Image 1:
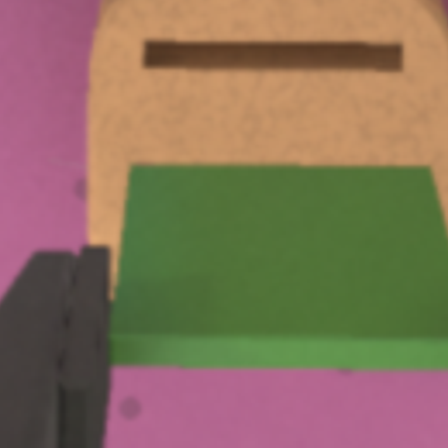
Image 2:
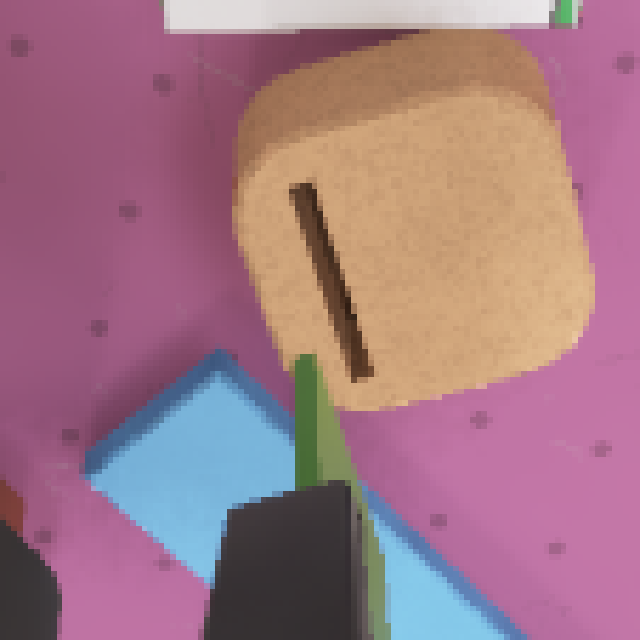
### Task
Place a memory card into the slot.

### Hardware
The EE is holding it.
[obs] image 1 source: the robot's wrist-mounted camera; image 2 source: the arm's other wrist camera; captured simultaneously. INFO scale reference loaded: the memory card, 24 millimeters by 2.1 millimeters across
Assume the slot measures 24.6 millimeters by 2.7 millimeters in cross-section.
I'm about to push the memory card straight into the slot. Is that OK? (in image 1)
Yes. It's lined up and straight, so push it straight in.
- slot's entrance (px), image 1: [272, 55]
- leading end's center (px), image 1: [280, 176]
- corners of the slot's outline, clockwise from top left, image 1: [142, 40], [403, 42], [403, 71], [142, 69]
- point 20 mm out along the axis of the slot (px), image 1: [278, 127]
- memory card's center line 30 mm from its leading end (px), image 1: [291, 340]
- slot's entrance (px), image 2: [332, 284]
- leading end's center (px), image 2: [340, 459]
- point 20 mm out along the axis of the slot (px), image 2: [337, 387]
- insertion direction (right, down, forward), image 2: [0.01, -0.61, 0.80]
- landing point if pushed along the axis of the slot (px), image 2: [332, 286]
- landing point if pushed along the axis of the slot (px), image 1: [271, 54]
